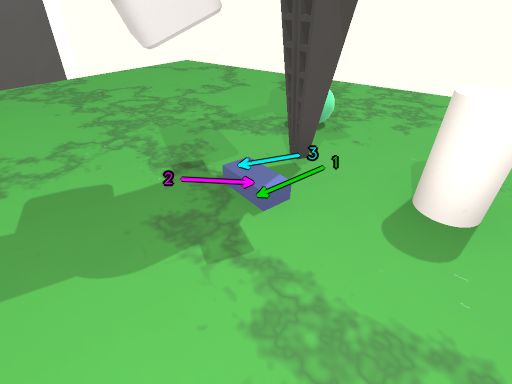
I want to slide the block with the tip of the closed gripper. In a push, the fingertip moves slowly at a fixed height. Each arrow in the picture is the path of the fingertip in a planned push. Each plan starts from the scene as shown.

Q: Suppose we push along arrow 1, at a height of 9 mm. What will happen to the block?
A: It slides, and turns clockwise by about 50° (seen from above).

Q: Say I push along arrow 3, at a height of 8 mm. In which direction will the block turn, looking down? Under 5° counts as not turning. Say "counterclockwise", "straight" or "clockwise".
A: counterclockwise
